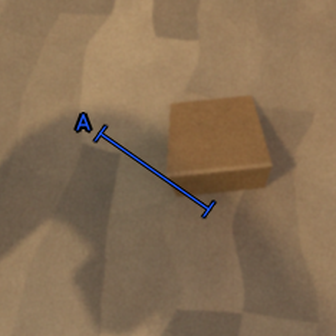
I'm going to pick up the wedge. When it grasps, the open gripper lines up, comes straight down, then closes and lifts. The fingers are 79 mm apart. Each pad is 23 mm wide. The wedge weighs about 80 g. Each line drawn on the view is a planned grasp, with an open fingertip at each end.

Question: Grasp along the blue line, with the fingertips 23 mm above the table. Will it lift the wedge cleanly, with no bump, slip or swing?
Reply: No.
